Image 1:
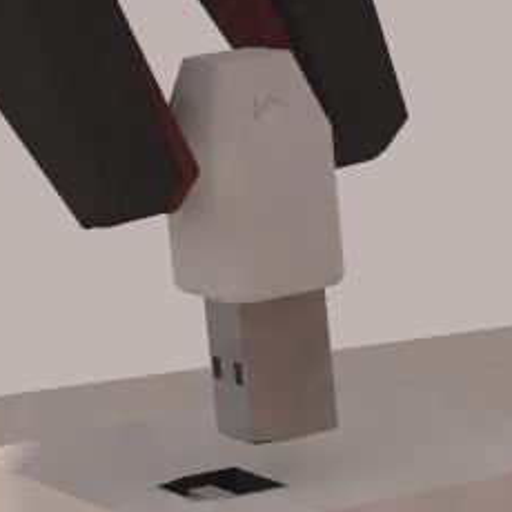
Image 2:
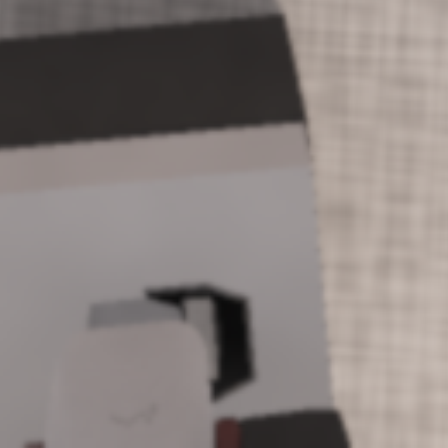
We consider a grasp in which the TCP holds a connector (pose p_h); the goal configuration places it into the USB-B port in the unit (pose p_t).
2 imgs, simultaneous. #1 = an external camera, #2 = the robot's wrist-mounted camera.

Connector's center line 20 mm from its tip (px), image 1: (249, 186)
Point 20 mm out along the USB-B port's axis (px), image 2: (194, 446)
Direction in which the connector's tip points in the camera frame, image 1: [0.10, 0.97, 0.21]
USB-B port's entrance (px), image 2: (200, 343)

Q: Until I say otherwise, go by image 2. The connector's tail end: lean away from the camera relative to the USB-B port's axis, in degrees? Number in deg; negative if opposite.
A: -1
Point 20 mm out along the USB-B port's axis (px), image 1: (201, 240)
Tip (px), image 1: (274, 430)

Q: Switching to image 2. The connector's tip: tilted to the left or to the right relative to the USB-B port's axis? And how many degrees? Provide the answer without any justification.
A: Left, 2°

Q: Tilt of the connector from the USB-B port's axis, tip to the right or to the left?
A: Left
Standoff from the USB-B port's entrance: 0.39 cm
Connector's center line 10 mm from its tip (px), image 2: (136, 398)
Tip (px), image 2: (139, 349)
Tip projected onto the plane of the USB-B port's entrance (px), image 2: (142, 332)
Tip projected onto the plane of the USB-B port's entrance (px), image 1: (277, 477)
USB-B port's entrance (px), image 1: (218, 485)

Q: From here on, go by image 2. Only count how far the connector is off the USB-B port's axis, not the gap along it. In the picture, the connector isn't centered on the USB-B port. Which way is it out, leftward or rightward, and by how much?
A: Leftward, 4.9 mm

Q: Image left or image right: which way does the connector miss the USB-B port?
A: Image left

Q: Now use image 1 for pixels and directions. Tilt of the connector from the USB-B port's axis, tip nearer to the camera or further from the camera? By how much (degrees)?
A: Further, 1°

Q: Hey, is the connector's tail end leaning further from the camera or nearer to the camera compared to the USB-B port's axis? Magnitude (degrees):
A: Nearer, 1°
